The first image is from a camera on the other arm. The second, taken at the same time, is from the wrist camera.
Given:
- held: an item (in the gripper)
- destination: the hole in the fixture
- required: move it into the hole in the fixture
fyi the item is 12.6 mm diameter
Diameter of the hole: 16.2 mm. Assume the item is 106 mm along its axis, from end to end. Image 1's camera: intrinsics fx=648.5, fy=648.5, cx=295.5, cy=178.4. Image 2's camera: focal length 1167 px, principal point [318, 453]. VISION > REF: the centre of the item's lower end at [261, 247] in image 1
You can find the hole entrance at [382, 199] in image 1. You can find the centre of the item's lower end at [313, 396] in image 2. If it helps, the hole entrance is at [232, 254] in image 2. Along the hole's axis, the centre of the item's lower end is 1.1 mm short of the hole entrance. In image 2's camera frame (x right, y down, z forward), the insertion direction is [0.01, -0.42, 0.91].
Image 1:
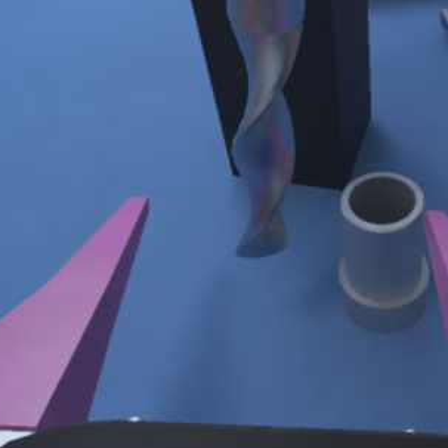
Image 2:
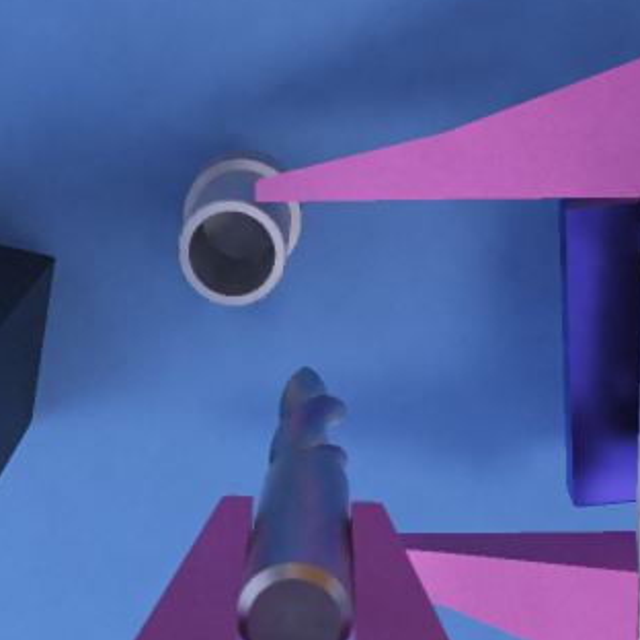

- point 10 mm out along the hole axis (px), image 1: [381, 169]
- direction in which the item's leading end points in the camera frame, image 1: [-0.05, 0.72, 0.69]
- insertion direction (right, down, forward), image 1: [0.11, 0.72, 0.69]
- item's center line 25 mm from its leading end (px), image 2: [311, 429]
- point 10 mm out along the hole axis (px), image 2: [227, 269]
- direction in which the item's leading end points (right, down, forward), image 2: [0.02, -0.27, 0.96]
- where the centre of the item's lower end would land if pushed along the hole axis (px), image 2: [314, 394]
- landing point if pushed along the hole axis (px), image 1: [262, 250]
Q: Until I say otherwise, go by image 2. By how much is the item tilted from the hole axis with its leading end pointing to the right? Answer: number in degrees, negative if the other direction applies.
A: 1.7
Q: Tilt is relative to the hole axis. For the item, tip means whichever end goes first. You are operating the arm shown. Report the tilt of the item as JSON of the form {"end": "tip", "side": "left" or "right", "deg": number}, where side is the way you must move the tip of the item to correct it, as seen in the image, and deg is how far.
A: {"end": "tip", "side": "left", "deg": 1.7}
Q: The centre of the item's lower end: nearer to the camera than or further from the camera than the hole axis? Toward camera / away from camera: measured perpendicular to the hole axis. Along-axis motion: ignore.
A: further
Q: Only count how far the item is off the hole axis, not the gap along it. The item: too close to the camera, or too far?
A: Too far
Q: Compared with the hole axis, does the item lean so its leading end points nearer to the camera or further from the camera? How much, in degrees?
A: 8.7 deg further
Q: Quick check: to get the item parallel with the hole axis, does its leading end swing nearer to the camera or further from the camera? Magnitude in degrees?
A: 8.7 deg nearer
